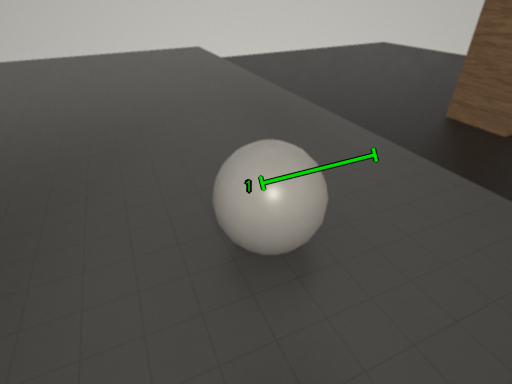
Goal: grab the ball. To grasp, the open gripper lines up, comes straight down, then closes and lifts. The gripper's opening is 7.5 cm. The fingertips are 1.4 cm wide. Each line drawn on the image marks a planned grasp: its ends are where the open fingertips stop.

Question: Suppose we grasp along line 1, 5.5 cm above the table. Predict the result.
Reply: A finger hits the ball on the way in.
